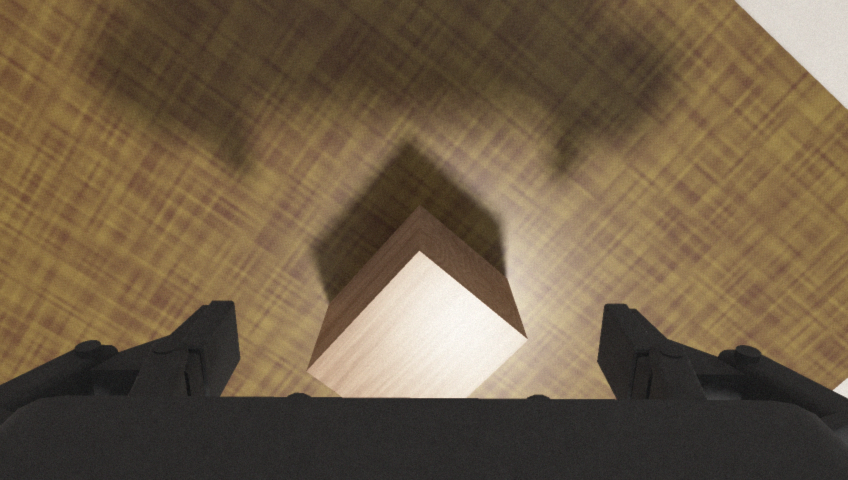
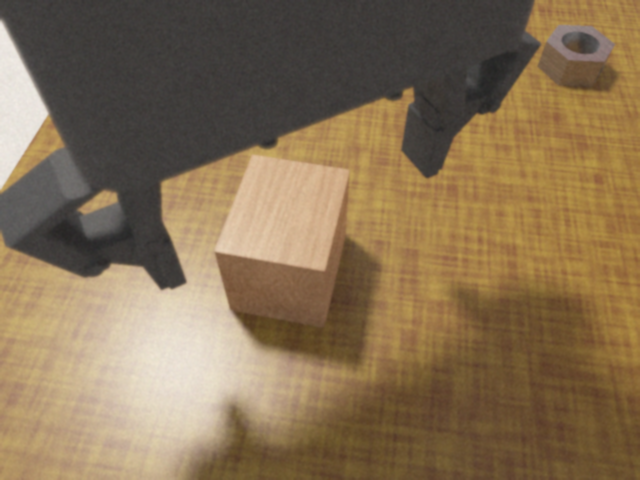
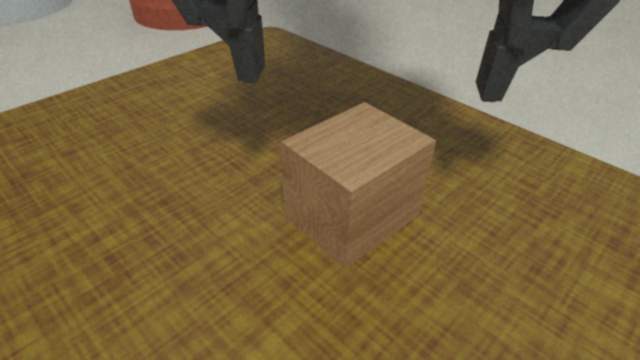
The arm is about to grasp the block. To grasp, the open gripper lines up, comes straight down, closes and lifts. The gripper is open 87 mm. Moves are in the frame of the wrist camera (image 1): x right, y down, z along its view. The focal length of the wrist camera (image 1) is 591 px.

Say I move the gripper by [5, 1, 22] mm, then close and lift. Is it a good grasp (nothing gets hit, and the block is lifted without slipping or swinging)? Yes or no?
Yes
